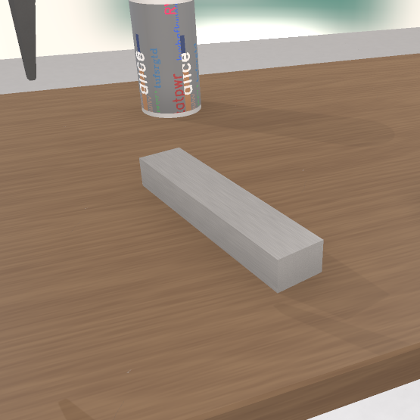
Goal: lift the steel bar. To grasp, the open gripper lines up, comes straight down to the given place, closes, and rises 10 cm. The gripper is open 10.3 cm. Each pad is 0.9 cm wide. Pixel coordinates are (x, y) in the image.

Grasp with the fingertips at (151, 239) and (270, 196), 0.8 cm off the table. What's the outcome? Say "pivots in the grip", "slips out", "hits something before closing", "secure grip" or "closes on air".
secure grip
